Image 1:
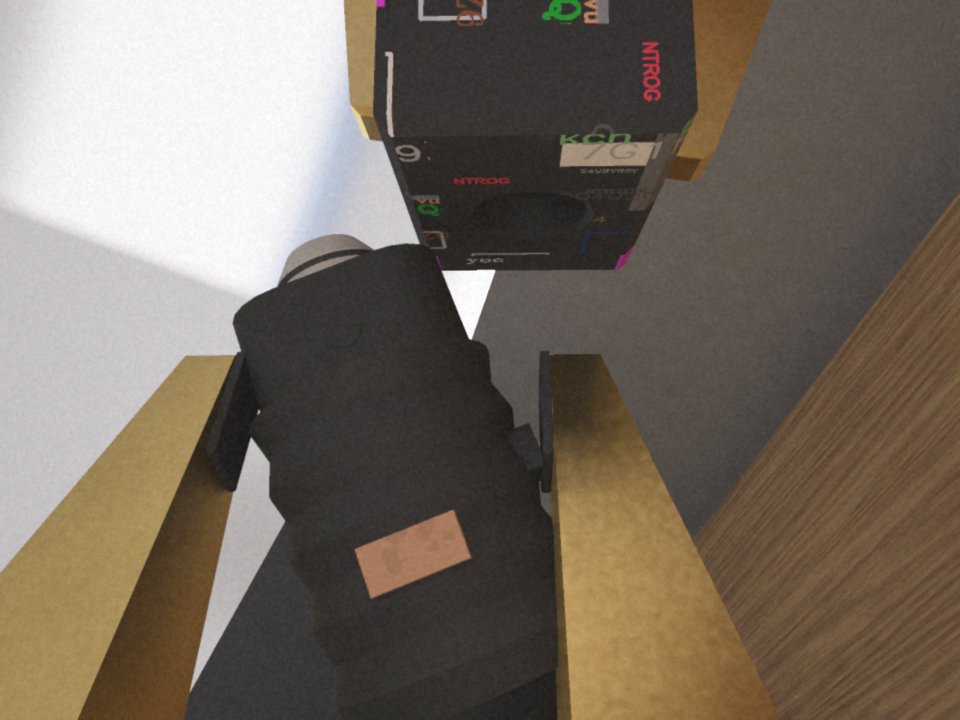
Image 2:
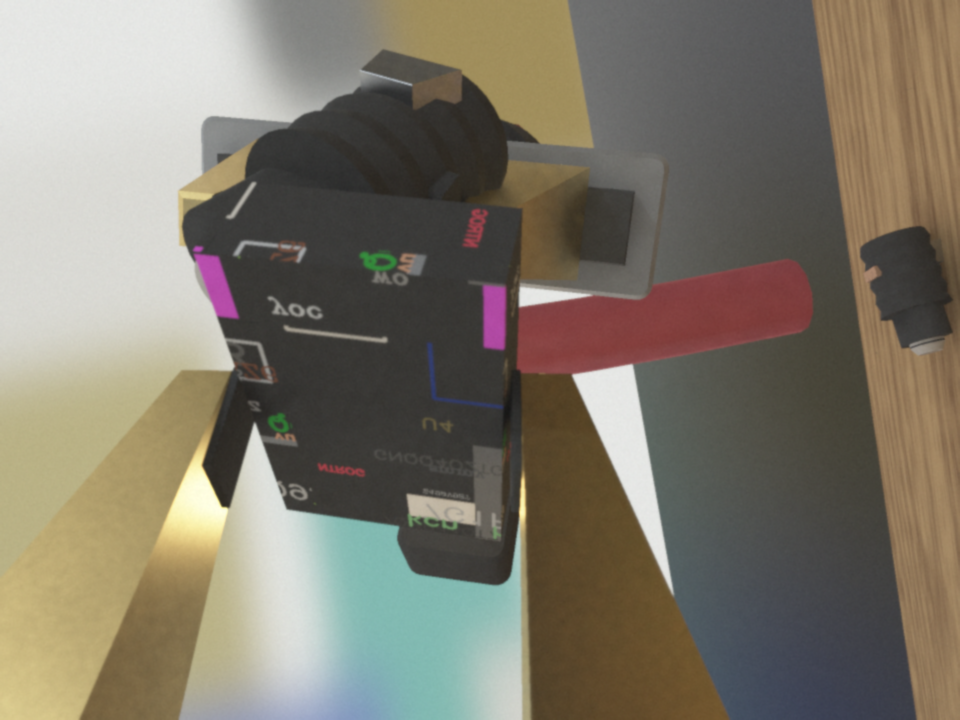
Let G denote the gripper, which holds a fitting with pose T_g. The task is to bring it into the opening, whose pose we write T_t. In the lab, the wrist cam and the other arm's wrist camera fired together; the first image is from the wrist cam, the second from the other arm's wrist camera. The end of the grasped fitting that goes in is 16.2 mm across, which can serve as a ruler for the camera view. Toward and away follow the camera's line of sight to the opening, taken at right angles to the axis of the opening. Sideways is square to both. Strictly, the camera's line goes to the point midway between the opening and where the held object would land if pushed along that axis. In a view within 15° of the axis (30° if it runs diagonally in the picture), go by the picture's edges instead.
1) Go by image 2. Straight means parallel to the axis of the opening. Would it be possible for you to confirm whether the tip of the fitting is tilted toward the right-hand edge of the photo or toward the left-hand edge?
It is tilted toward the left-hand edge.

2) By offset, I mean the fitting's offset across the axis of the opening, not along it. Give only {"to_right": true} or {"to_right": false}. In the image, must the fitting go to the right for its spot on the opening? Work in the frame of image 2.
{"to_right": true}
